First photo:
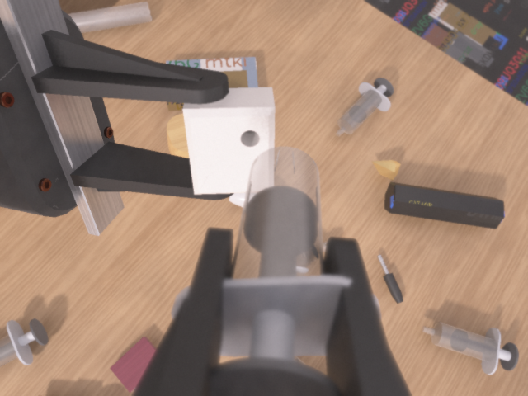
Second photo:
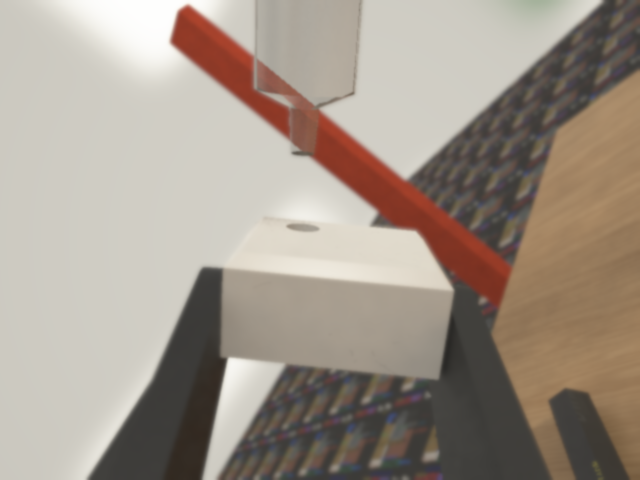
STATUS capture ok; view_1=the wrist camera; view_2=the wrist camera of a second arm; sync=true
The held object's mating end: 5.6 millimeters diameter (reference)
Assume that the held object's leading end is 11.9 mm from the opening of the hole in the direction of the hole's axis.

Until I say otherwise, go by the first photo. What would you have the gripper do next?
Swing the held object's back end 6.8° right and 2.3° away from the camera, pivoting on its tip. Shift the held object 0.010 m left and 0.001 m away from the camera. Then guide it straight in.

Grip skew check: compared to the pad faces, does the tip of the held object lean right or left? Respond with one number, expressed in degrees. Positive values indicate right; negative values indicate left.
+1.9
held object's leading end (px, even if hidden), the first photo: (285, 153)
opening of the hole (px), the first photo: (250, 138)
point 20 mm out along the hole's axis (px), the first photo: (251, 176)
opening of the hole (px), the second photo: (303, 227)
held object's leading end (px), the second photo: (302, 153)
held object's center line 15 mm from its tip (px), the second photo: (305, 71)
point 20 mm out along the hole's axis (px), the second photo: (312, 112)
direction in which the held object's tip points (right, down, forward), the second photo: [-0.06, 0.92, 0.38]
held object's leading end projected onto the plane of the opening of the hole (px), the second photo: (297, 214)
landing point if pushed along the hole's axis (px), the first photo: (282, 132)

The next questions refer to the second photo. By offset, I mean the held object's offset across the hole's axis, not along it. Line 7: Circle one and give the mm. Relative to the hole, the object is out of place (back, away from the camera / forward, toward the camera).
Back, away from the camera, 10 mm

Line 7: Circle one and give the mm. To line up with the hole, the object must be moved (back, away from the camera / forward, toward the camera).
Forward, toward the camera, 10 mm
